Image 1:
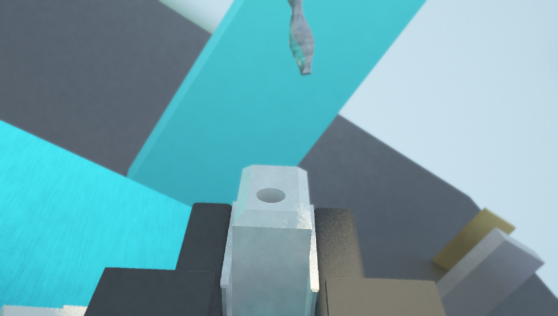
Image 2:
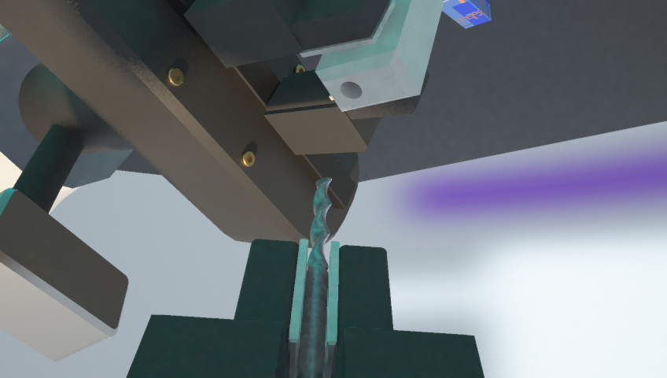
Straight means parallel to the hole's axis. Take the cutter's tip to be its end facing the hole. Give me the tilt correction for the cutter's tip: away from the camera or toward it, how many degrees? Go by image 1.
Away from the camera, 22°
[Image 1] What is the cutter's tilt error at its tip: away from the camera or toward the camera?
The tip is off by 22° toward the camera.
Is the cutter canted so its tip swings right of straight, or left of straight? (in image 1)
Right
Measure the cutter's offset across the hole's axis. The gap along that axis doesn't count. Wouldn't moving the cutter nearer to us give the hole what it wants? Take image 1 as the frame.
No
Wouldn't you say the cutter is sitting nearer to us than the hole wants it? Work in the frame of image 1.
Yes
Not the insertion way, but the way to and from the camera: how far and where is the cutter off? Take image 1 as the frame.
2.6 mm too close to the camera
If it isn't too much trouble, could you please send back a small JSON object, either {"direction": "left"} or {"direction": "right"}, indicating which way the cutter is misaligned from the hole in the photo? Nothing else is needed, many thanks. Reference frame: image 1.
{"direction": "right"}
